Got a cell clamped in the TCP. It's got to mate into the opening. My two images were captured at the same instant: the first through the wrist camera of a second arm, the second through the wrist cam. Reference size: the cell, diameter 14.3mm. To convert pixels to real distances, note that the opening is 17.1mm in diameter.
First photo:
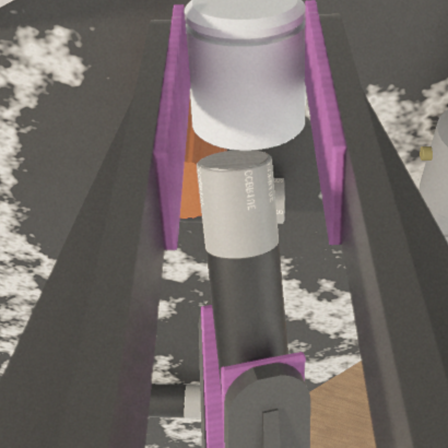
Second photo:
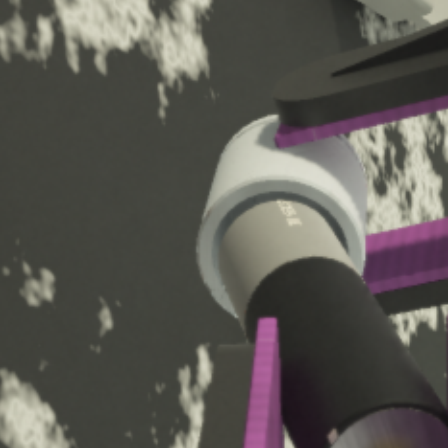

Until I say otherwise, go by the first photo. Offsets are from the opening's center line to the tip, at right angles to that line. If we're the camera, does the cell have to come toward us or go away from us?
away from us

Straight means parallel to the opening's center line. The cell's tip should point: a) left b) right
b

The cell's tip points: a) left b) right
a

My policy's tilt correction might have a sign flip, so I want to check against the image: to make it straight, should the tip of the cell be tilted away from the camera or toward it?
The tip should be tilted toward the camera.

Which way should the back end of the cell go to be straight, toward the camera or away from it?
Away from the camera, by 15°.

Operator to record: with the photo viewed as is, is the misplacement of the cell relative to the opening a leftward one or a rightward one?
Leftward

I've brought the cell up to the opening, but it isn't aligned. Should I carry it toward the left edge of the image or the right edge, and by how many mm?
The right edge, 3 mm

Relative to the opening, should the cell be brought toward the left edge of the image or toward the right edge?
It should be brought toward the right edge.
